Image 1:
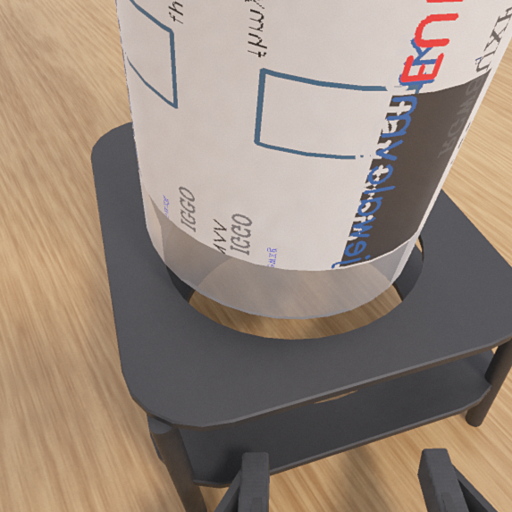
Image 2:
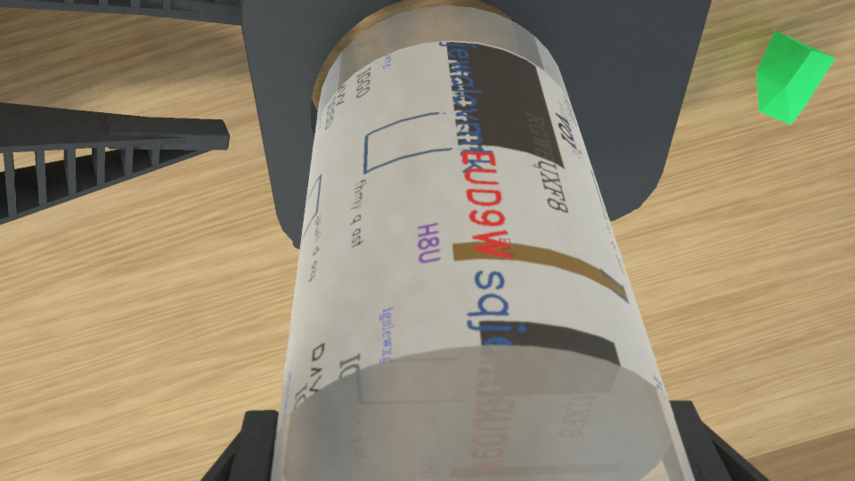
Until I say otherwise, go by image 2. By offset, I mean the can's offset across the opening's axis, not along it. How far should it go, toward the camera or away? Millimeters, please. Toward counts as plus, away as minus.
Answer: -2.0 mm
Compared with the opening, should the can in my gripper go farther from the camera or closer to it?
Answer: It should go farther from the camera.
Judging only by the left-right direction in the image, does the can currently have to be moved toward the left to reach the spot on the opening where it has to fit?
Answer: Yes
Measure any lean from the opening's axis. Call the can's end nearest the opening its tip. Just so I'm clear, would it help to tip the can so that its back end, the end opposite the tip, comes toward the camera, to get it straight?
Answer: Yes
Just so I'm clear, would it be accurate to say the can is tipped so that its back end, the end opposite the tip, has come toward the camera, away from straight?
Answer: No
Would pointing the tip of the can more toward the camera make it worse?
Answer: Yes
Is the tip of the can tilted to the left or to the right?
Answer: The tip is tilted to the right.
